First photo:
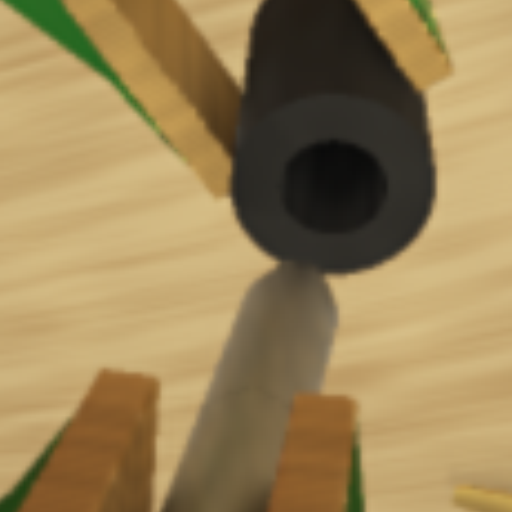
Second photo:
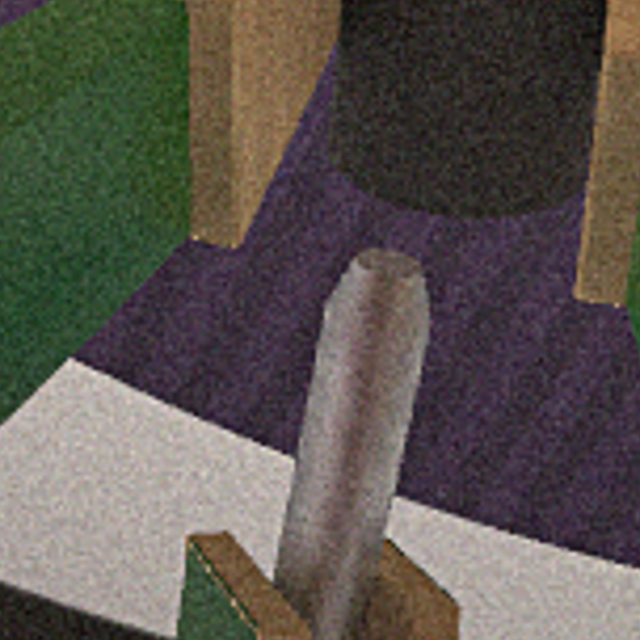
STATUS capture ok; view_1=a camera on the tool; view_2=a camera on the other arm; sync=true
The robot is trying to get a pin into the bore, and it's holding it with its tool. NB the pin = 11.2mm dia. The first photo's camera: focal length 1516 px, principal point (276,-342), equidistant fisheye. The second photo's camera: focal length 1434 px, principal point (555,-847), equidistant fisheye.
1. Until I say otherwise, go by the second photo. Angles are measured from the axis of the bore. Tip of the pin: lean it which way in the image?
Left

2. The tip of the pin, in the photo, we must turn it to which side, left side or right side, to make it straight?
left

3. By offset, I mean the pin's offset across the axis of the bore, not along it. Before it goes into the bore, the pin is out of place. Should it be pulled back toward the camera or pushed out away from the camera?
Pulled back

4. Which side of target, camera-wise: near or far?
Far.

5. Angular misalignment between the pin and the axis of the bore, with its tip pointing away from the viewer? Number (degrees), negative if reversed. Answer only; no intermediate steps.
7

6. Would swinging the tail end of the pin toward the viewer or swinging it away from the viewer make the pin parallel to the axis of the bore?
away

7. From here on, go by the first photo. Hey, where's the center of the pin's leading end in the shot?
(298,286)

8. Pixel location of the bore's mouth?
(333,188)

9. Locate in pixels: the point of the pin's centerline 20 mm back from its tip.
(271,371)

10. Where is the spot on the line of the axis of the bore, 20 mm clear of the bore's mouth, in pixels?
(333,270)

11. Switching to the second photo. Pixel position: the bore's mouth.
(457,158)

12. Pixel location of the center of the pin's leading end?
(388,263)

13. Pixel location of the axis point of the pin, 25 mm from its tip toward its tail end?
(351,444)

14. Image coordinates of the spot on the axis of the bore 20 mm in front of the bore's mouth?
(438,312)

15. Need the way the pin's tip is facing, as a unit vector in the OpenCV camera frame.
[0.18, -0.92, 0.35]

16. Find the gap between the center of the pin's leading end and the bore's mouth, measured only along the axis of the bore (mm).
15.8

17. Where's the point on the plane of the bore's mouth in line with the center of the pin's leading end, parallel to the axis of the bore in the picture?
(401,141)

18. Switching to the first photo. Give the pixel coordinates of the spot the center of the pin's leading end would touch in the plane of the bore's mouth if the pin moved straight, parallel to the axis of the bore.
(300,221)

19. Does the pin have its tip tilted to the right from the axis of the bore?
yes

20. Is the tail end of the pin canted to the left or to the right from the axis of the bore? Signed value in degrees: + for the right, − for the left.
-7
